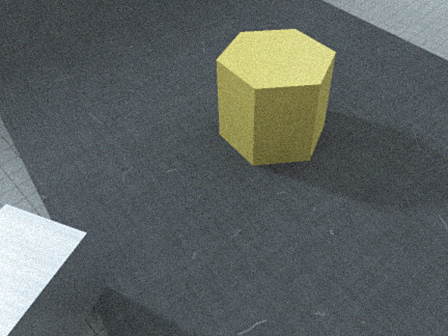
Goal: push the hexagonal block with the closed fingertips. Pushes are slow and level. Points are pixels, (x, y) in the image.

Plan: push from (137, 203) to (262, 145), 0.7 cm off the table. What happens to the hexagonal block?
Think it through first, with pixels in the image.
In the image, it goes mostly right.
The center of mass is at (274, 95). Projected to the push's height, it's at (273, 118).
The push's line passes below the center of mass.
Pushing right, below the center of mass, turns it counterclockwise.
Answer: It slides, and turns counterclockwise by about 20° (seen from above).
